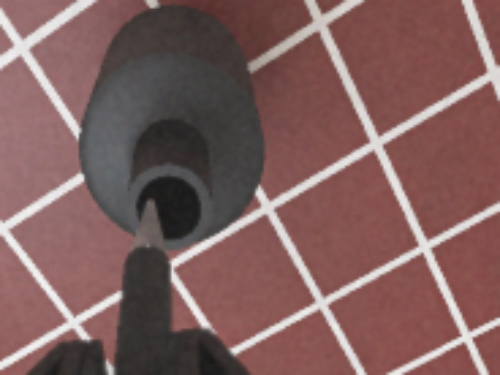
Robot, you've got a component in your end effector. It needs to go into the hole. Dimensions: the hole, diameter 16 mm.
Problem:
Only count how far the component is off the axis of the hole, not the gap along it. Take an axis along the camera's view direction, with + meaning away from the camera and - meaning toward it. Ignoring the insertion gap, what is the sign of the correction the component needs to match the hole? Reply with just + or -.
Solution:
+
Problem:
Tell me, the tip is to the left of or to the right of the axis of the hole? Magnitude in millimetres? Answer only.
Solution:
Left, 4.4 mm
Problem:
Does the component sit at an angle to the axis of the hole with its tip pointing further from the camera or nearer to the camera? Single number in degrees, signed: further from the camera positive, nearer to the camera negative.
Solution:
1.9
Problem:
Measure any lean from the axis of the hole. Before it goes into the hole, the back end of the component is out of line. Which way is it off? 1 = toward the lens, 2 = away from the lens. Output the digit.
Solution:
1
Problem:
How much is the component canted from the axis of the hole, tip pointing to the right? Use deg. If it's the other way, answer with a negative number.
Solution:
-1.1
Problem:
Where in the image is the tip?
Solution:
(150, 203)
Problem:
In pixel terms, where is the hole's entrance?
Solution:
(169, 209)
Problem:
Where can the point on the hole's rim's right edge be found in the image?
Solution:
(201, 212)
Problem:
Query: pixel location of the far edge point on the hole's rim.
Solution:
(166, 240)
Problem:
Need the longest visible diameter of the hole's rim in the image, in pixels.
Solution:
66 px
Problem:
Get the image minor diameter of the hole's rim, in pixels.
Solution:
64 px
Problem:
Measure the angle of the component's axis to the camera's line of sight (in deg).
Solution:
17.1°
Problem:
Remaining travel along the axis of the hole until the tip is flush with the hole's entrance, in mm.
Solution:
12.7 mm
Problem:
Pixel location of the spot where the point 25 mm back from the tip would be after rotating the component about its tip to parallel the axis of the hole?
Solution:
(146, 244)
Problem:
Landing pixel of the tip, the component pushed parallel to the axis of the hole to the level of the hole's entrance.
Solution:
(152, 185)
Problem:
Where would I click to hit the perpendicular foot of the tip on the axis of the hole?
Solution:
(167, 227)
